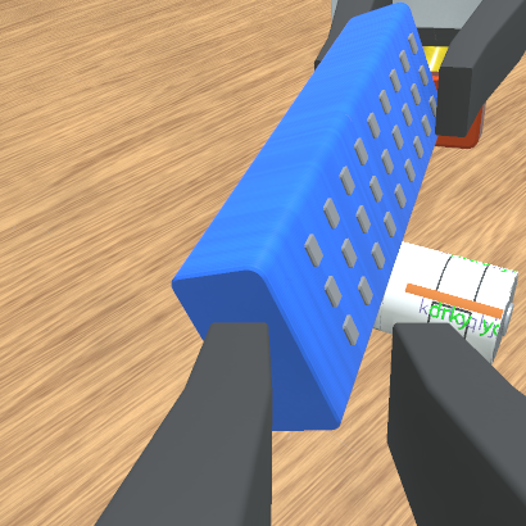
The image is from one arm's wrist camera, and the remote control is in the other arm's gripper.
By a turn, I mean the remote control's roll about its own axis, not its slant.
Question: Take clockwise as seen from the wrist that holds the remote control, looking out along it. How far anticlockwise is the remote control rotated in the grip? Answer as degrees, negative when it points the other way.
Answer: -19
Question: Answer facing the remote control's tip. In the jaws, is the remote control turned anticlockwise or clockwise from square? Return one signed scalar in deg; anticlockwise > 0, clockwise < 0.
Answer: +19
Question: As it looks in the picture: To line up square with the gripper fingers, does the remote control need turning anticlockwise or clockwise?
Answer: Clockwise
